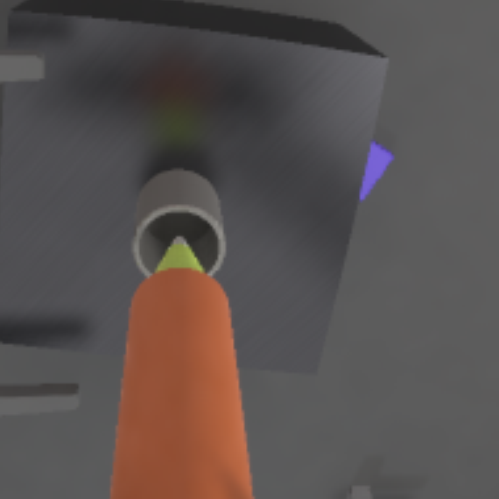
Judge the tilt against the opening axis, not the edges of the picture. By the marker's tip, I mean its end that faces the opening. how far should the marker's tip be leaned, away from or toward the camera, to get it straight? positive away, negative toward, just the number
-2°
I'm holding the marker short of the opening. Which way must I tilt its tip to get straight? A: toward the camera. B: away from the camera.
A
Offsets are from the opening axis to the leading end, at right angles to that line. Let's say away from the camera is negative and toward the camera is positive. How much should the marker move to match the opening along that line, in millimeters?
-3 mm
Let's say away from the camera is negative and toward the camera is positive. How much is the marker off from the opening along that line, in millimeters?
+3 mm
